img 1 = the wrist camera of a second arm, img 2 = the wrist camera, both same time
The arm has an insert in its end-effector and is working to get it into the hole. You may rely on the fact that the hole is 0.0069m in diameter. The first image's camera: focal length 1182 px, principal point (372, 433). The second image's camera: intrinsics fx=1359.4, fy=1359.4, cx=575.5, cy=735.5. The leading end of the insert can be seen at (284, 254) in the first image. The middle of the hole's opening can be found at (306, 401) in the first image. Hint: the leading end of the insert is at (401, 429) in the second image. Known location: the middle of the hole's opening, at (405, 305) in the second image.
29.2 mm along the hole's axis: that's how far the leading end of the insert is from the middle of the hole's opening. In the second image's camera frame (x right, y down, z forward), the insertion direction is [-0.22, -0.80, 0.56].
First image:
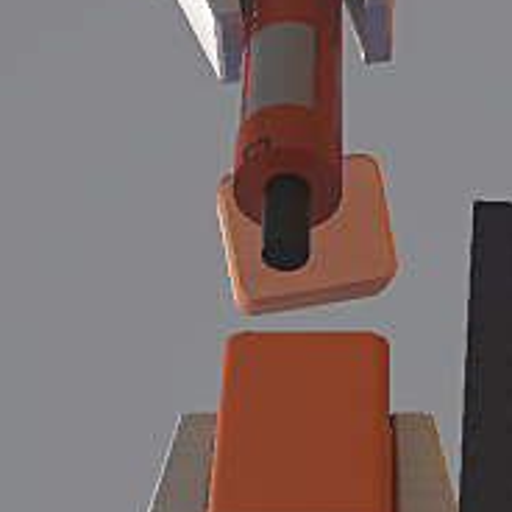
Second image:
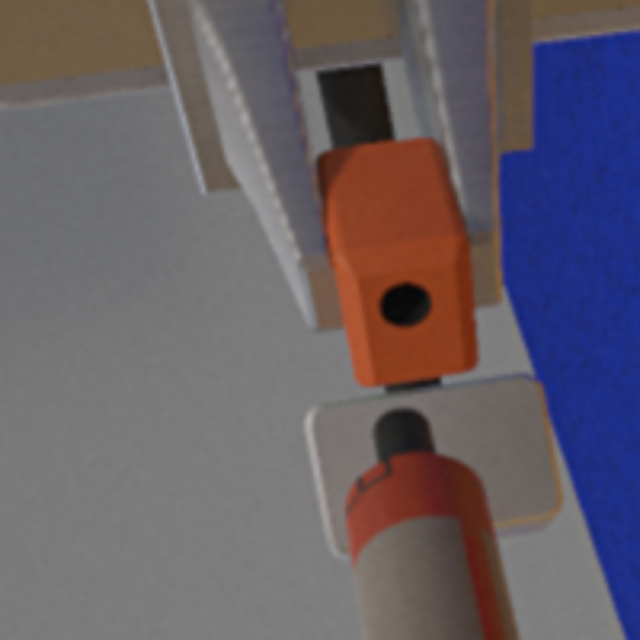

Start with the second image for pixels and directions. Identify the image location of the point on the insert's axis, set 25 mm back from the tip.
(433, 594)

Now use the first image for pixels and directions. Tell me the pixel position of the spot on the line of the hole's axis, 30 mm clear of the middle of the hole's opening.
(314, 217)

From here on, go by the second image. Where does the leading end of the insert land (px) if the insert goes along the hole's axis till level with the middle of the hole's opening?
(367, 271)

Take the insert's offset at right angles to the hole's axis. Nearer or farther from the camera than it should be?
nearer

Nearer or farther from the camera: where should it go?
farther

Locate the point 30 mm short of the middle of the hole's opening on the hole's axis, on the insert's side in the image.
(443, 466)

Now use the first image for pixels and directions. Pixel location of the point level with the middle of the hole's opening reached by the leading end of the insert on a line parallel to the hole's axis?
(273, 432)

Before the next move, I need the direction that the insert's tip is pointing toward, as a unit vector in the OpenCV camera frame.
[0.02, 0.80, -0.60]

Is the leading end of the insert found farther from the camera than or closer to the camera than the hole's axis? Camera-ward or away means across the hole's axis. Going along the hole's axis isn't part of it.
Farther

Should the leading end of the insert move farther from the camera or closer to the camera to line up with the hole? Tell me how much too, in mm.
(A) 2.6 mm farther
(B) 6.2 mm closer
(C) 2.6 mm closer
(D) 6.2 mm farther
B
